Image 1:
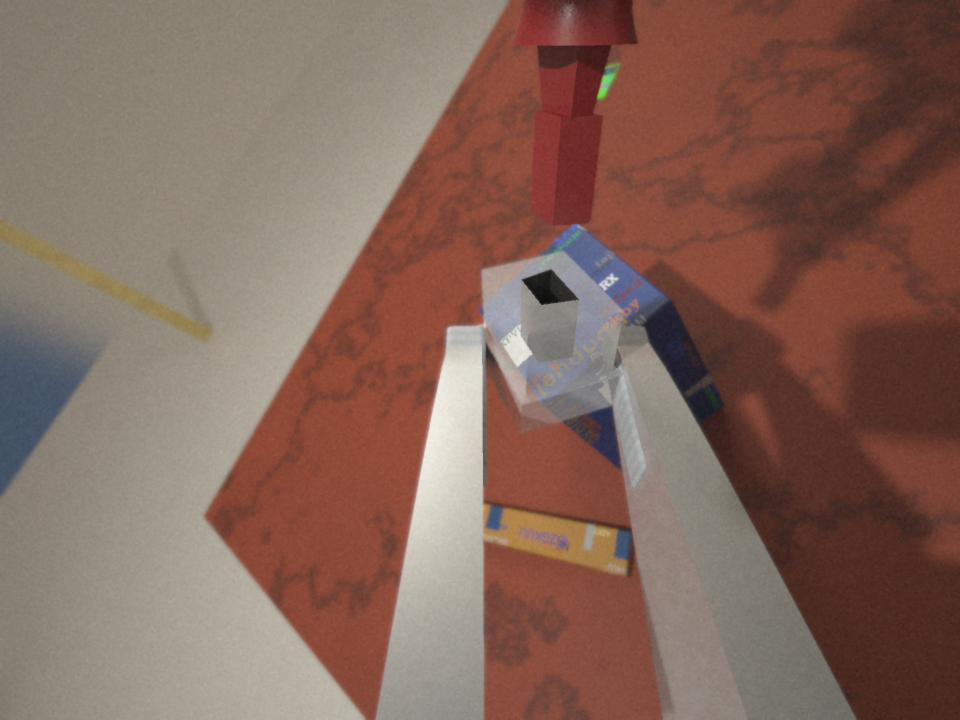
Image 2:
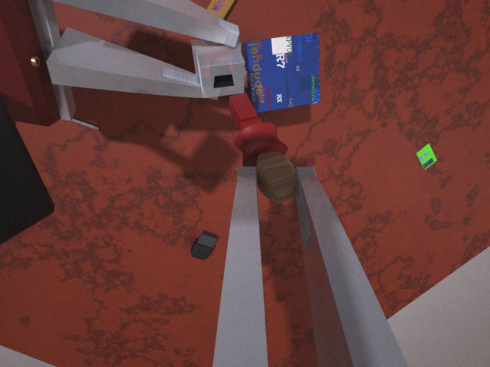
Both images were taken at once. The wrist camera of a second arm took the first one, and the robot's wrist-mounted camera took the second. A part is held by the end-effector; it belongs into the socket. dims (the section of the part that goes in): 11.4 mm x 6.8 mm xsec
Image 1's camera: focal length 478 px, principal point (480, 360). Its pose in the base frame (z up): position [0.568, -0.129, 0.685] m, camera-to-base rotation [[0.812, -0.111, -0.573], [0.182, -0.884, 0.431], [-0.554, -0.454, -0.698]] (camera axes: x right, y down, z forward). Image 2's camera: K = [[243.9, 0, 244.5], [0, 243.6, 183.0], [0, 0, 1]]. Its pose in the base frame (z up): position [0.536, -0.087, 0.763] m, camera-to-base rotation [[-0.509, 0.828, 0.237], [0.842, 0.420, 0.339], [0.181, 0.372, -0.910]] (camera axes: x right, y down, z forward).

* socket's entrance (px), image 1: (547, 287)
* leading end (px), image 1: (557, 216)
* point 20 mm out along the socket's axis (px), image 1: (554, 184)
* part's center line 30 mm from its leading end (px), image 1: (574, 15)
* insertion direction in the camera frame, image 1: [0.04, 0.74, 0.67]
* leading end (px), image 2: (237, 99)
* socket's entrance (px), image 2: (223, 81)
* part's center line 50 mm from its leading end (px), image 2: (274, 176)
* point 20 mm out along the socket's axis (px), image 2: (231, 105)
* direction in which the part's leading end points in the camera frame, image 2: [-0.34, -0.83, 0.44]
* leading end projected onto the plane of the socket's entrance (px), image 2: (233, 86)
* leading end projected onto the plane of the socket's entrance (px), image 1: (554, 270)
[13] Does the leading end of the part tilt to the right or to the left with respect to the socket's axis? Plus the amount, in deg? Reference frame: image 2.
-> left, 5°
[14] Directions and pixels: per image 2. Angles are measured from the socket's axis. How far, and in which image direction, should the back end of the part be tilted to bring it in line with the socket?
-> 5° to the left
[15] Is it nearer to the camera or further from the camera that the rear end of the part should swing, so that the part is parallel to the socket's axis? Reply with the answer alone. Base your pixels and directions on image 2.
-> nearer
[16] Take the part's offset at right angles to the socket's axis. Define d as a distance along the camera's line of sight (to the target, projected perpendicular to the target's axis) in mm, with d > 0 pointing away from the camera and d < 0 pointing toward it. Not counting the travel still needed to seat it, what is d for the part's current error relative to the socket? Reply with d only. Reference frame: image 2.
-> 5.0
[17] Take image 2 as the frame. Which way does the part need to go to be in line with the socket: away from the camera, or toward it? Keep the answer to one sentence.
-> It needs to go toward the camera.
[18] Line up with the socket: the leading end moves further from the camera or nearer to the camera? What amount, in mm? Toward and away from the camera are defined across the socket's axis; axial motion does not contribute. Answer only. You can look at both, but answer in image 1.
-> nearer, 6.3 mm
